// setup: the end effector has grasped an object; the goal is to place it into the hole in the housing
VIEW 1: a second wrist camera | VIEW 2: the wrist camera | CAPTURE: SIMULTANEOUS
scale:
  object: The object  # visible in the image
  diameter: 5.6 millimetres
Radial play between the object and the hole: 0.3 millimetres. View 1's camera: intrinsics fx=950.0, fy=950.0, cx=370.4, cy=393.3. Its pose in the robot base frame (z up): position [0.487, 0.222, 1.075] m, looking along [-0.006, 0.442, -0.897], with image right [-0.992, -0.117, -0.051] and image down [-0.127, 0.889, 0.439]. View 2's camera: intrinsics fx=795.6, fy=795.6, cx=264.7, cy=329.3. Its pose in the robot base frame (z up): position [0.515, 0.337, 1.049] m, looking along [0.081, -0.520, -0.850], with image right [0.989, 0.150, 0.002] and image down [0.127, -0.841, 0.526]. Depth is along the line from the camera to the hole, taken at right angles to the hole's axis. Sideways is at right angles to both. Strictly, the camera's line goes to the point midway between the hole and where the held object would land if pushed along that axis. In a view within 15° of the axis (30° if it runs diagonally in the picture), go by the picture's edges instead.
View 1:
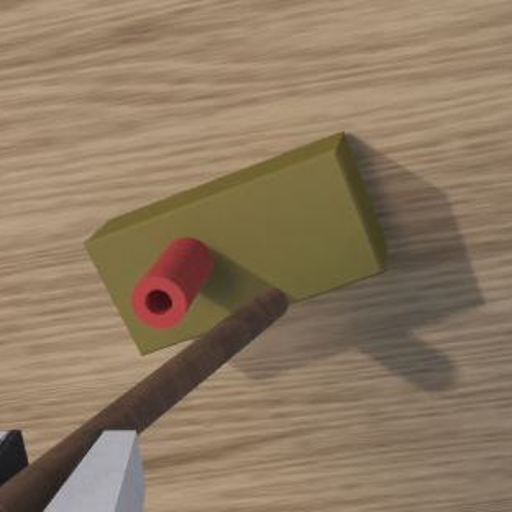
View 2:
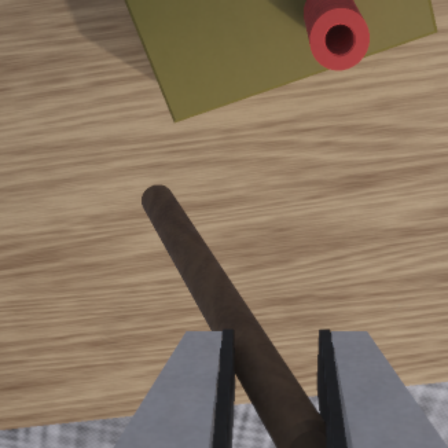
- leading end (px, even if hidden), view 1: [275, 300]
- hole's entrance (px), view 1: [158, 303]
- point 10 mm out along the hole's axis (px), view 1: [147, 319]
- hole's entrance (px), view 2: [339, 40]
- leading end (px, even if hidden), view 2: [156, 198]
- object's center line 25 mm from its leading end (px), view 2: [192, 258]
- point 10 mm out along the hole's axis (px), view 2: [343, 50]
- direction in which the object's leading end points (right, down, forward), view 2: [-0.32, -0.48, 0.81]
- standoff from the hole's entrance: 44.6 mm
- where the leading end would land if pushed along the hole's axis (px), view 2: [179, 120]
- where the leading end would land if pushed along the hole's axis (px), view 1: [304, 227]

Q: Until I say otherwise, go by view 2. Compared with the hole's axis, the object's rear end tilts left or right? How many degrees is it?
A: 18.7° right

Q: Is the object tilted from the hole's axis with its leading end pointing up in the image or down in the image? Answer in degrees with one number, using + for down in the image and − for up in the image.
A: +1.1

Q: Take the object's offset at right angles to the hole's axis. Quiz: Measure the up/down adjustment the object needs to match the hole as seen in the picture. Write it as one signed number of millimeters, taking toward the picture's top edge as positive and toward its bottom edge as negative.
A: +16.8 mm

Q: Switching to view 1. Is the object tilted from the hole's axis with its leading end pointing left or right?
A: right

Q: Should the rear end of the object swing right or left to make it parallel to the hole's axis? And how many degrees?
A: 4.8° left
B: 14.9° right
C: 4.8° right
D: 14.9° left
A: B
